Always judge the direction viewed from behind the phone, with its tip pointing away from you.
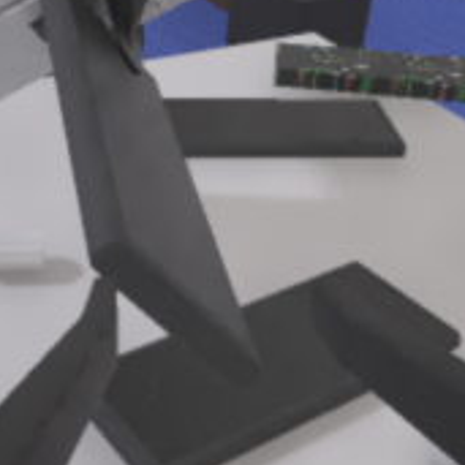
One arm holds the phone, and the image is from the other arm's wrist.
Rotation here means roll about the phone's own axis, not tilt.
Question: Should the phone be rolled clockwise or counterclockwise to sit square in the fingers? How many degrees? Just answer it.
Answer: Counterclockwise, 9°
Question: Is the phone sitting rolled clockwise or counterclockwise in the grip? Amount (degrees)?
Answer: Clockwise, 9°
